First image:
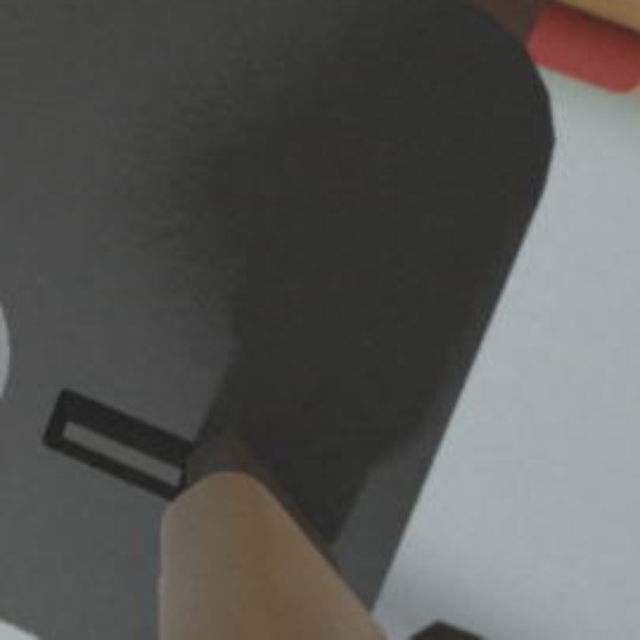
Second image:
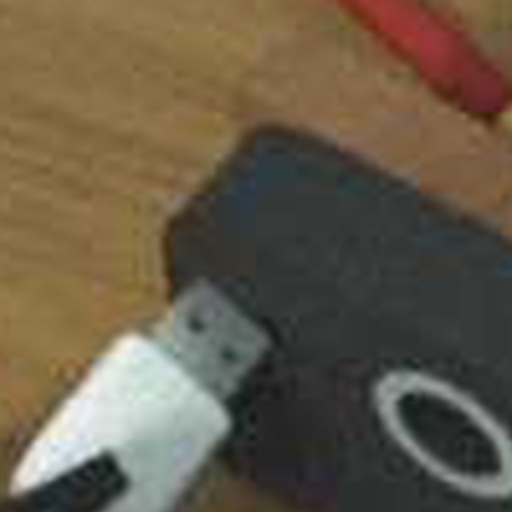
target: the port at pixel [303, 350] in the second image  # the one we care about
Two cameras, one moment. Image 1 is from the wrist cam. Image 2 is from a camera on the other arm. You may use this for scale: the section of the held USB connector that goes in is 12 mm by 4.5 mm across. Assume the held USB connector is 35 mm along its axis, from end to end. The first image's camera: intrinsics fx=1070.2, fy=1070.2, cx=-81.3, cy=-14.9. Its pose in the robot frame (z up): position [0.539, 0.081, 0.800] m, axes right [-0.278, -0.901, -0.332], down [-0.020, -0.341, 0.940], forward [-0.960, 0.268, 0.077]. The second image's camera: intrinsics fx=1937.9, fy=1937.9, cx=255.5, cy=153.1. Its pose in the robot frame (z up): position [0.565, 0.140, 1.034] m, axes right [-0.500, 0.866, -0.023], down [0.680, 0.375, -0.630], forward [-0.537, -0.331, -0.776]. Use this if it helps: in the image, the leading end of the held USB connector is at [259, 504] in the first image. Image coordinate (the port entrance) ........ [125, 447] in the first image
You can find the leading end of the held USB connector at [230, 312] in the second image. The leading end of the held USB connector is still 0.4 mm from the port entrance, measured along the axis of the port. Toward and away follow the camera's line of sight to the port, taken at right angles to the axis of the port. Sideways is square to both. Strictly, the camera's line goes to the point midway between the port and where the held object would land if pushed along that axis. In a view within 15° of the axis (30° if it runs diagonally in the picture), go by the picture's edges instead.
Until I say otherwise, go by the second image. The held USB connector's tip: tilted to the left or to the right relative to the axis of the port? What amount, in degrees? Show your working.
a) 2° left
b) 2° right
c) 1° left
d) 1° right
Tip at [230, 312]
20 mm back along its center line: [137, 430]
If it were straight, that would be at [131, 427]
The difference has a component of 6.7 px to the right
At about 8.43 px/mm, that's 6.7 / 8.43 = 0.8 mm
Its back end leans asin(0.8 / 20) = 2° that way, so its tip points to the left
Final answer: a
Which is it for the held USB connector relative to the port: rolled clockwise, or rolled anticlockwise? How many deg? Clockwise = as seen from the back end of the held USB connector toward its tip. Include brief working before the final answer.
Across its tip, its midline runs from [194, 280] to [266, 344]
Matched to the port, that would run from [190, 291] to [270, 334]
So it's rolled about 29° clockwise
Final answer: 29° clockwise
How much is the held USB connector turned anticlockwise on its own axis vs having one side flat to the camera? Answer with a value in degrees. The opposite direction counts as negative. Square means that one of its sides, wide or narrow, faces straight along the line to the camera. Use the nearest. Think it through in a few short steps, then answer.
Across its tip, its midline runs from [194, 280] to [266, 344]
Square to the camera, that would run from [192, 282] to [268, 342]
So it's rolled about 7° clockwise
Final answer: -7
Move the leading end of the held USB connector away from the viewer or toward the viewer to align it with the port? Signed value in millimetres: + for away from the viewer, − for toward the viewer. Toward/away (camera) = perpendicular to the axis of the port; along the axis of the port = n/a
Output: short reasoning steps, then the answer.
The second image: tip at [230, 312], port at [303, 350]
The first image: tip at [259, 504], port at [125, 447]
Let g be the gap along the axis, d the offset away from the second image's camera, and s the offset to the right in the second image
s ≈ -9.9 mm
In the second image it looks 2.2 mm out along the axis: 0.89 g + 0.45 d + 0.01 s = 2.2
In the first image it looks 3.3 mm out along the axis: 0.4 g - 0.68 d - 0.61 s = 3.3
Solving: g = 0.4 mm, d = 4.3 mm
Final answer: -4.3
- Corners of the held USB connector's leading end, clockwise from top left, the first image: [185, 457], [229, 424], [335, 552], [289, 584]
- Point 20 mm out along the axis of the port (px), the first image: [125, 589]
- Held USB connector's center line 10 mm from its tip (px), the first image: [271, 572]
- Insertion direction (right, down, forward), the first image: [0.19, -0.01, 0.98]
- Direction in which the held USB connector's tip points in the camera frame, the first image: [0.23, 0.00, 0.97]
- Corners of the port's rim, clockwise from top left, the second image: [260, 314], [347, 364], [346, 387], [261, 337]
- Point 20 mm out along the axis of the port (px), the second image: [205, 469]
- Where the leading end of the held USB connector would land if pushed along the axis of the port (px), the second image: [232, 310]
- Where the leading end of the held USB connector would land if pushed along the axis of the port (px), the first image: [258, 501]
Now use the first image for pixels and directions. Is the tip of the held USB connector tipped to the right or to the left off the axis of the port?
Right
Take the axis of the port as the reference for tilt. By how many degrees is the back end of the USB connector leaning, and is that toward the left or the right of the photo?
2°, toward the left.
